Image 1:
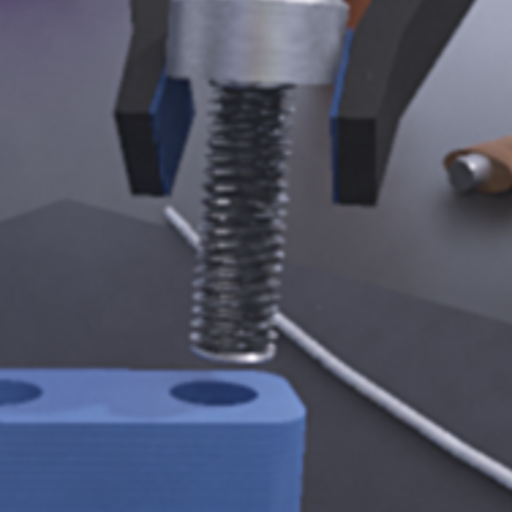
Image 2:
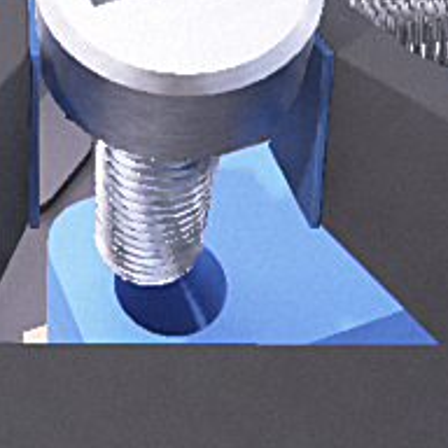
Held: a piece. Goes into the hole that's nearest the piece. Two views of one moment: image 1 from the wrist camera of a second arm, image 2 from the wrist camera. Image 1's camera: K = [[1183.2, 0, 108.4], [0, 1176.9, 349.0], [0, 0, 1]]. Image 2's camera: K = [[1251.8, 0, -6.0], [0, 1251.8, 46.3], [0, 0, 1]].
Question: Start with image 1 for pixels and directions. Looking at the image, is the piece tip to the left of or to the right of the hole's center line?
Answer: right
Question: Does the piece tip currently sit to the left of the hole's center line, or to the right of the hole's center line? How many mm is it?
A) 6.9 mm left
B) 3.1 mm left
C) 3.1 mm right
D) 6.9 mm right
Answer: C
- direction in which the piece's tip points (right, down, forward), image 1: [-0.05, 0.97, 0.25]
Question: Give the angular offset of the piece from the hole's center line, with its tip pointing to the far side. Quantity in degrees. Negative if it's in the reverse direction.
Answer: -1
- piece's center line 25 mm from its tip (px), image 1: (242, 219)
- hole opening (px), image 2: (170, 283)
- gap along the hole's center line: 9.0 mm
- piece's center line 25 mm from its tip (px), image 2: (157, 152)
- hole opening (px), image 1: (213, 393)
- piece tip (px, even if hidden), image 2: (148, 237)
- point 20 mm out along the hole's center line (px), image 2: (183, 220)
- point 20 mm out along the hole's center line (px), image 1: (217, 290)
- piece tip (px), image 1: (232, 353)
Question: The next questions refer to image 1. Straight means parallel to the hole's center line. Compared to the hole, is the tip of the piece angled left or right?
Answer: Left.
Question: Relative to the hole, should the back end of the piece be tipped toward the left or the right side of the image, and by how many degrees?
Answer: Toward the left side, 2 degrees
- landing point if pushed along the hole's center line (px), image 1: (229, 399)
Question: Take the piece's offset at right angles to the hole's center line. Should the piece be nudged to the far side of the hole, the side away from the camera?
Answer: Yes
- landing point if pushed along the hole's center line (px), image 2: (143, 265)
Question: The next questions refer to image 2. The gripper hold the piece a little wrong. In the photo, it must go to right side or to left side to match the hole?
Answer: Right side
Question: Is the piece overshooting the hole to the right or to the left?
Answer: left
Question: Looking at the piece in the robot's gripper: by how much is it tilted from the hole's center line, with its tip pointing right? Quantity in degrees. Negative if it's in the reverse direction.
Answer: 1
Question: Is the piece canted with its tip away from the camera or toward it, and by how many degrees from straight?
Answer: Tip away from the camera, 2°
